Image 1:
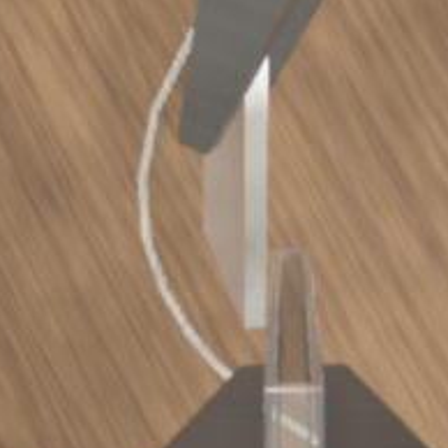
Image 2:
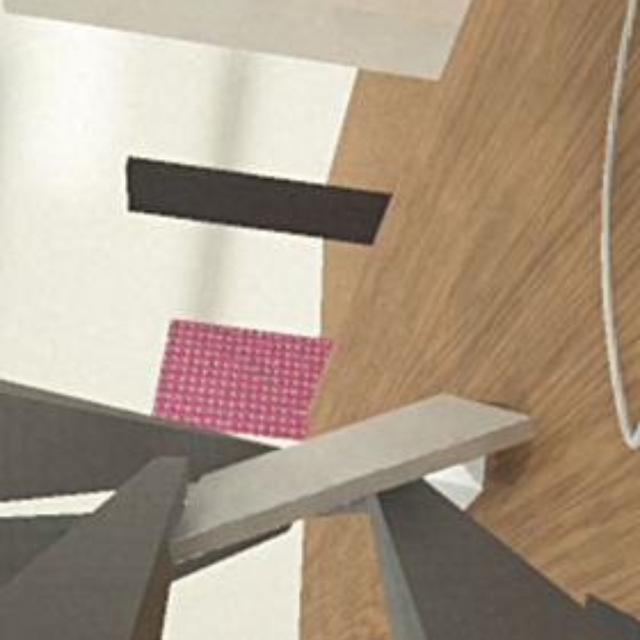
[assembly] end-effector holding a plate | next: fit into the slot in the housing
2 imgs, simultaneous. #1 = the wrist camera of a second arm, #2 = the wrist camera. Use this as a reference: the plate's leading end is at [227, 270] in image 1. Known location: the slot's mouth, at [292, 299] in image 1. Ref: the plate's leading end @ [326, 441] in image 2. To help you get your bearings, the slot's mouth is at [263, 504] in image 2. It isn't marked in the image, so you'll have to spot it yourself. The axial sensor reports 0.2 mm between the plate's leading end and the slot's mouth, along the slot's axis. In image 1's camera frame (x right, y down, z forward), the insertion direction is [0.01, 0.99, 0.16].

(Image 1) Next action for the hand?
Turn the plate 13.3° clockwise, as seen from its back end. Move the plate 11.1 mm right and 15.4 mm towards the camera. Then push it straight in.
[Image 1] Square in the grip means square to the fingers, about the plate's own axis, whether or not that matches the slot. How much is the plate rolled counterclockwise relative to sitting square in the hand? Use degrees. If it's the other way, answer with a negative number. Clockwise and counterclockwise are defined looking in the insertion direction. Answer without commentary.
17.6
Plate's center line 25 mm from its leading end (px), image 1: [227, 135]
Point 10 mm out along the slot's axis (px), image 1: [291, 239]
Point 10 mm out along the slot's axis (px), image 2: [261, 514]
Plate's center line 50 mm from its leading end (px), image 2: [353, 489]
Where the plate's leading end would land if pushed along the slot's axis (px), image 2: [326, 441]
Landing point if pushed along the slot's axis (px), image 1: [228, 271]
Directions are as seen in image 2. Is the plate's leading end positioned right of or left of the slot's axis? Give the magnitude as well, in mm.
Right, 13.6 mm
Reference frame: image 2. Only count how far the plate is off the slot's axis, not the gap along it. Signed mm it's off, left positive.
-13.6 mm
